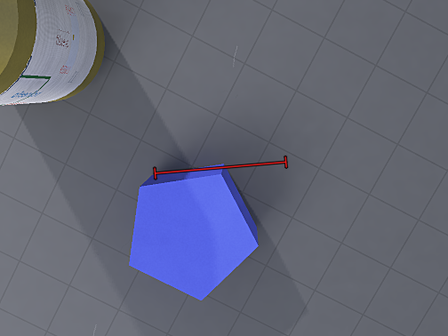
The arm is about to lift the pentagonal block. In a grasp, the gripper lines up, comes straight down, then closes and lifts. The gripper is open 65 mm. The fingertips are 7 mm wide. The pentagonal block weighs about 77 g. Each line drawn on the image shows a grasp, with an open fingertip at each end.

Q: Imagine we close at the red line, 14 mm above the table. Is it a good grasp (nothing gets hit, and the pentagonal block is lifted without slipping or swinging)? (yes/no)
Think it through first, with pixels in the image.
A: Open fingertips: (155, 173) and (285, 162)
Way in: a finger hits the pentagonal block at (146, 189).
Answer: no
